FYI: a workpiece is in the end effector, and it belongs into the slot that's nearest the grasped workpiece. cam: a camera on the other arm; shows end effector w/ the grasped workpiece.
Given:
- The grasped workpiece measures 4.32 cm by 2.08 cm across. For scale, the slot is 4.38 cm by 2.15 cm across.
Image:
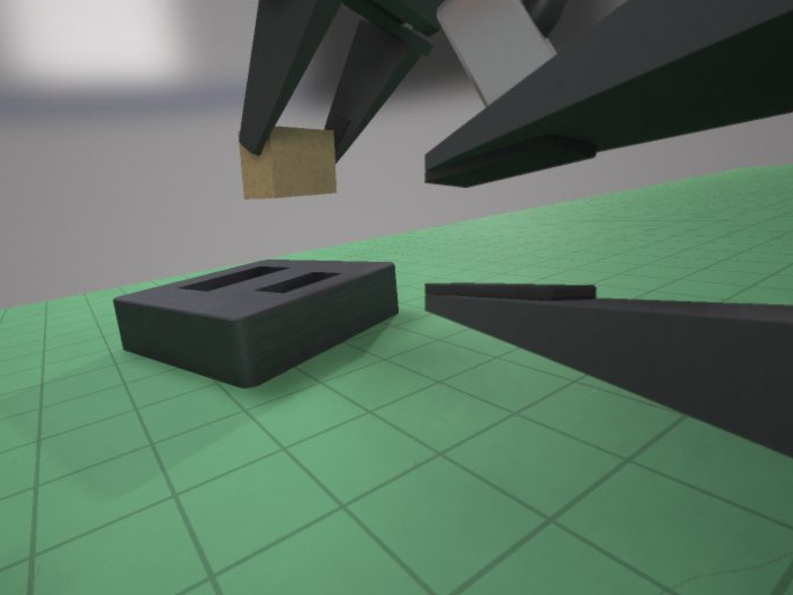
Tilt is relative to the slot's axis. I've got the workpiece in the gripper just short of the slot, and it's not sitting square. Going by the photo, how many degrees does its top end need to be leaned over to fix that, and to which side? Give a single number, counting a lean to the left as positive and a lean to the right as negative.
3°

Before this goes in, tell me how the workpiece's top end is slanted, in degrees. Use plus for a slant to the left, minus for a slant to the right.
-3°

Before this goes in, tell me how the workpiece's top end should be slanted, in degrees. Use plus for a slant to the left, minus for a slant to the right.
+3°

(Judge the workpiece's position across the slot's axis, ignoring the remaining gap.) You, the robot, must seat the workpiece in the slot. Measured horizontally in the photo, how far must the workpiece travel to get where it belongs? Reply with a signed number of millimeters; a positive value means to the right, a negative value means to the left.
-2 mm

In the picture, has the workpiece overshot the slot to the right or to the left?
It has overshot to the right.

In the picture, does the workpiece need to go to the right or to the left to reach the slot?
It needs to go to the left.
